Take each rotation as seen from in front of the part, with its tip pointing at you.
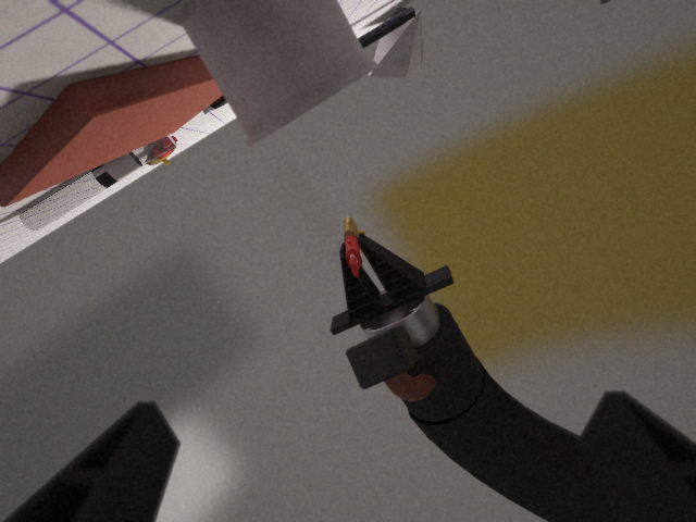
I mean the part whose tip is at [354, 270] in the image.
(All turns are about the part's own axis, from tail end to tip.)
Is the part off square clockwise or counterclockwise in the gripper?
clockwise
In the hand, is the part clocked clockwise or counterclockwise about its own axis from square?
clockwise
